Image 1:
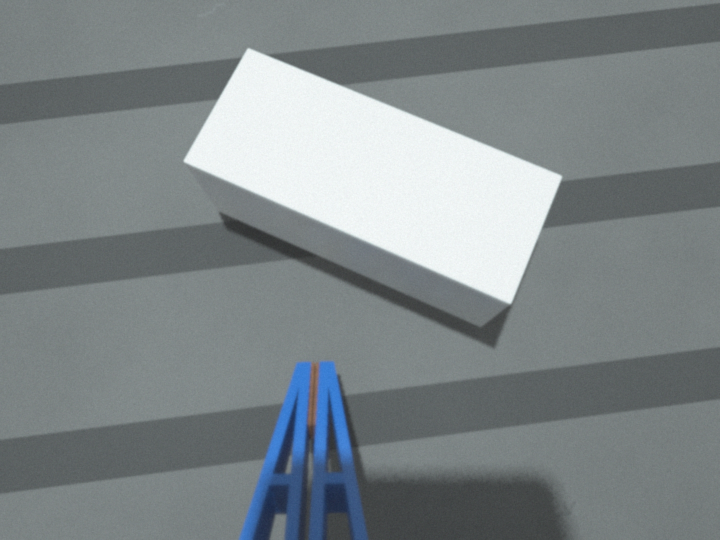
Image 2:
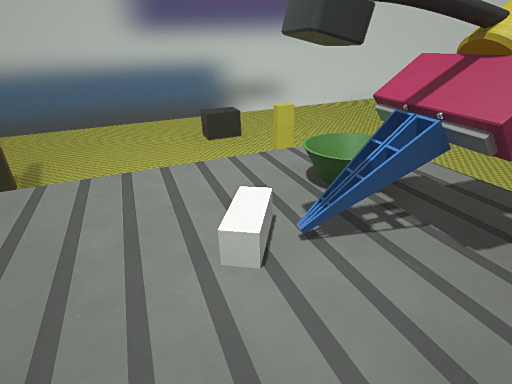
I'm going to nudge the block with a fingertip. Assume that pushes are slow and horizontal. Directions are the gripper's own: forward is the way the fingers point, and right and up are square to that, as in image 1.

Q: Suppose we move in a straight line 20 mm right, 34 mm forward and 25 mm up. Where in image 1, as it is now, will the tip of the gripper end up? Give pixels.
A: (398, 186)

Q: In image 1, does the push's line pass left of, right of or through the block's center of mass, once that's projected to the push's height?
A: Right of it

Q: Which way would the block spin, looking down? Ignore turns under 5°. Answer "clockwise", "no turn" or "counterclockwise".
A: counterclockwise

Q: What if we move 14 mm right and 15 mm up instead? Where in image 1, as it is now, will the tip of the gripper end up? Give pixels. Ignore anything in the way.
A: (379, 318)
